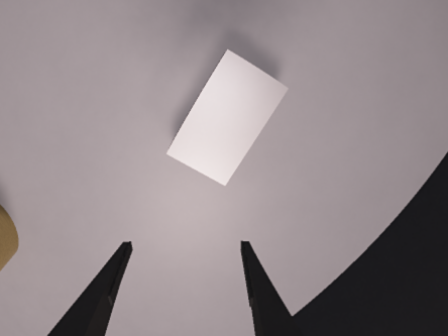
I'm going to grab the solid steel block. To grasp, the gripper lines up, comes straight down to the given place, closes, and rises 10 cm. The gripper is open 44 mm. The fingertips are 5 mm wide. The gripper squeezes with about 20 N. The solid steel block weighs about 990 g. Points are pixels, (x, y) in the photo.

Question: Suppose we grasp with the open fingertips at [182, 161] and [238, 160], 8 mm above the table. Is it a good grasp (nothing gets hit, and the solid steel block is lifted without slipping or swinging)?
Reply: No.
